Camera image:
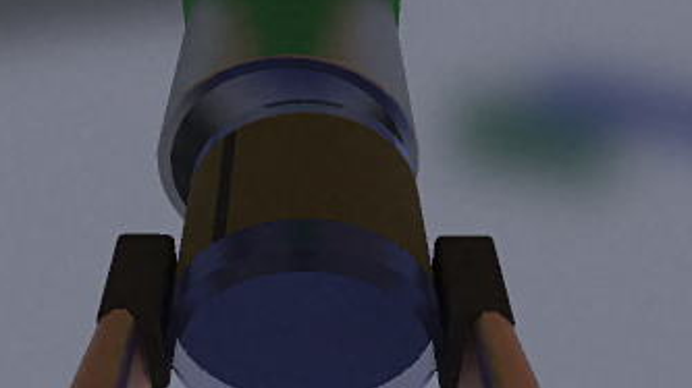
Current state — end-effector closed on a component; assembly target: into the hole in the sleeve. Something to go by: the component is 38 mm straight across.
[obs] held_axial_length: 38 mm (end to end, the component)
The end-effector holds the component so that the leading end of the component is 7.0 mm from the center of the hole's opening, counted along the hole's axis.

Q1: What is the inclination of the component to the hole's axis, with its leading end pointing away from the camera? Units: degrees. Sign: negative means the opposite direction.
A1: 0.2

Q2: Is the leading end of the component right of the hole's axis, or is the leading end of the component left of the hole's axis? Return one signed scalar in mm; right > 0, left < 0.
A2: 3

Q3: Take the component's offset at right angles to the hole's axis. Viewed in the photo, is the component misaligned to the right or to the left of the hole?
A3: Right

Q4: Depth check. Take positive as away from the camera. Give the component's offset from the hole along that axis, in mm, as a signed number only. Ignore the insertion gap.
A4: -2

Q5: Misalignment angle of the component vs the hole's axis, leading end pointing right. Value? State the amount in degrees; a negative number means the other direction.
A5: -0.3

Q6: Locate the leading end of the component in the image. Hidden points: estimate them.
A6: [303, 186]

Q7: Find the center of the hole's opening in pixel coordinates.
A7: [287, 169]

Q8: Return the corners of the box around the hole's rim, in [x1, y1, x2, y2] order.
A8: [170, 69, 405, 254]

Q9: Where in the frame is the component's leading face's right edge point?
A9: [402, 187]

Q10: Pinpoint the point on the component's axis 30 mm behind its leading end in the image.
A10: [303, 317]

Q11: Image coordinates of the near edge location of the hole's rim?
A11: [288, 68]

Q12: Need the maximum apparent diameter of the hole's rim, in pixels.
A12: 234 px

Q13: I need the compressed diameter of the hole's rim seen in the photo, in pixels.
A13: 185 px

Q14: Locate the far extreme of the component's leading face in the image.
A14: [301, 258]

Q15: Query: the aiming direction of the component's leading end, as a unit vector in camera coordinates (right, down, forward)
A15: [0.02, -0.62, 0.78]

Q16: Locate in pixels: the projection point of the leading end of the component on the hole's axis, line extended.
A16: [286, 194]

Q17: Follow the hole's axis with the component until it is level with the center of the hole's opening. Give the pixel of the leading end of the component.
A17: [303, 162]
